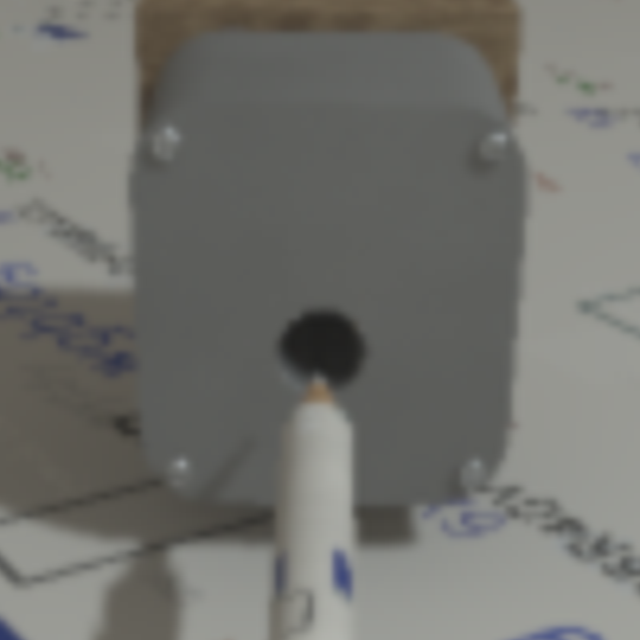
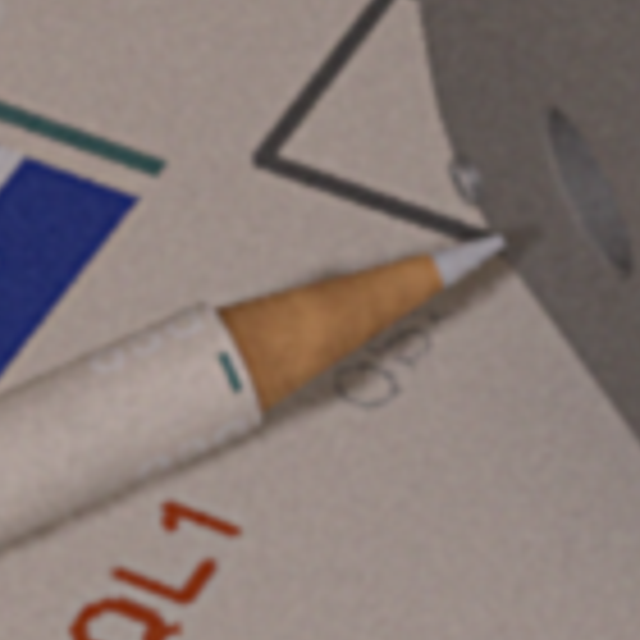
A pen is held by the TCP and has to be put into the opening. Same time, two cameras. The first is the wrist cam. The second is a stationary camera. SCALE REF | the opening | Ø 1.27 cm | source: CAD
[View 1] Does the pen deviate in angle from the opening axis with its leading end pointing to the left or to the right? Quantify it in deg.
right, 1°

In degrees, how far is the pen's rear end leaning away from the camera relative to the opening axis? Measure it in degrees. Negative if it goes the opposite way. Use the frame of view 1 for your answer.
0
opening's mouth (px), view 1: (321, 353)
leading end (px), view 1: (318, 378)
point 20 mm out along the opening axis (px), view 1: (321, 405)
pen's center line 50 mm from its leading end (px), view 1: (314, 530)
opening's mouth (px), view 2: (586, 192)
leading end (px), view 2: (501, 240)
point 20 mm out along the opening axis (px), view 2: (332, 312)
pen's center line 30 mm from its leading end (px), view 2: (110, 419)
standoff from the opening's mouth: 0.0067 m
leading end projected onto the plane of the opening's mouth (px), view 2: (585, 201)
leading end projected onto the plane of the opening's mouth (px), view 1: (318, 361)
